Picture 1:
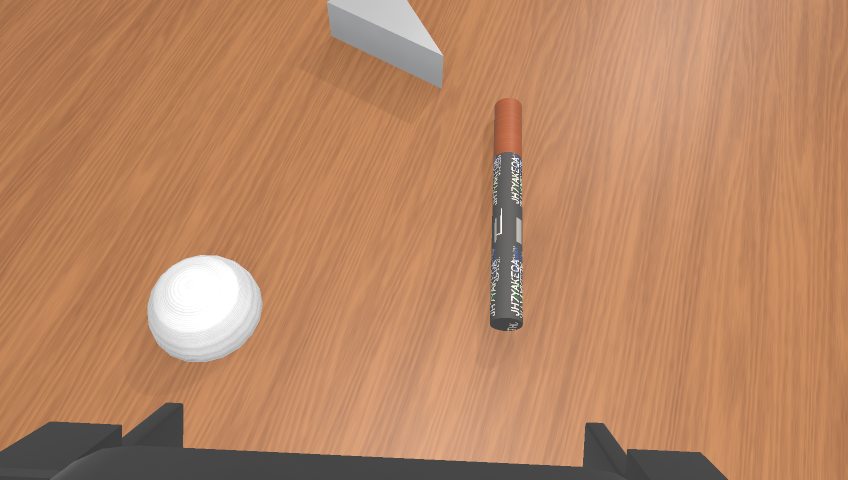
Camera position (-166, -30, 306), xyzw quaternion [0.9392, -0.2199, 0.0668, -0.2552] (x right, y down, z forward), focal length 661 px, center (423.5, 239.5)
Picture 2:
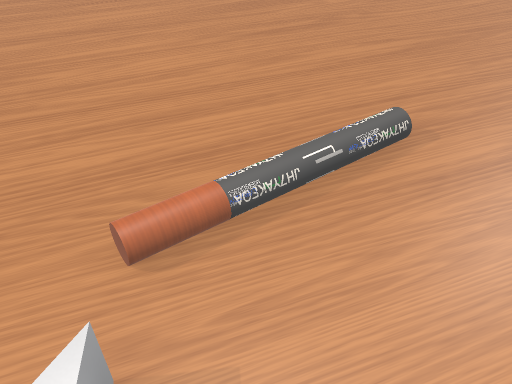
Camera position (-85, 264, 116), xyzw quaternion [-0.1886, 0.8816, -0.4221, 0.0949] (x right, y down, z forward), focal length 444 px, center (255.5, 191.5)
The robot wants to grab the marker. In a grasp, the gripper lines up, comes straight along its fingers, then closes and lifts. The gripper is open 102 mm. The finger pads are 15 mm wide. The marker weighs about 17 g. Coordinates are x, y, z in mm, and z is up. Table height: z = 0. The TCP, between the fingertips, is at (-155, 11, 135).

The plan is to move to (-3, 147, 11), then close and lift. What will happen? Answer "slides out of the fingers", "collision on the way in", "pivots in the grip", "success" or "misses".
success
